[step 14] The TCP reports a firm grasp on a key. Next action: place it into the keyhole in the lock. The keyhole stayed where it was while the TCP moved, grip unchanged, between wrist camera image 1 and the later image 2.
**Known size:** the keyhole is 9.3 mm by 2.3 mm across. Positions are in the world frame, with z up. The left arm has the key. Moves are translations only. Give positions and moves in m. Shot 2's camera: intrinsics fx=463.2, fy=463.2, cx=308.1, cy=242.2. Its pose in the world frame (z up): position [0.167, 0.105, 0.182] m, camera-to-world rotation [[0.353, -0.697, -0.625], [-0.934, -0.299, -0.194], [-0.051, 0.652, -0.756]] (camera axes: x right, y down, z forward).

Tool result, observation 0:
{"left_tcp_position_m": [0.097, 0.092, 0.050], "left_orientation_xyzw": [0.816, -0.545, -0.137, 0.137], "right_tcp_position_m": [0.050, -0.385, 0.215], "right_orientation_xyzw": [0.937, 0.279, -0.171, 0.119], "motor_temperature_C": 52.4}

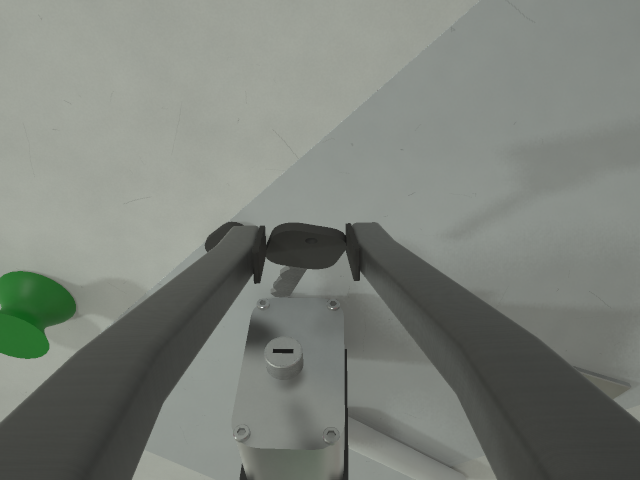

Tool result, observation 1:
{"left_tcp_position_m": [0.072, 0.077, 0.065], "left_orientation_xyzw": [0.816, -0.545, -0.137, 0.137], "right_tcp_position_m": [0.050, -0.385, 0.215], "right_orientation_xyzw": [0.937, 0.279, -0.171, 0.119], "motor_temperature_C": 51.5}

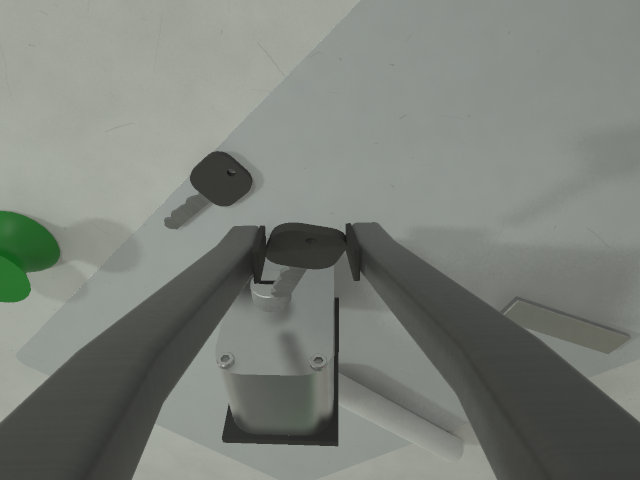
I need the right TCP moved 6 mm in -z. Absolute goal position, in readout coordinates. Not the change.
[0.050, -0.385, 0.209]
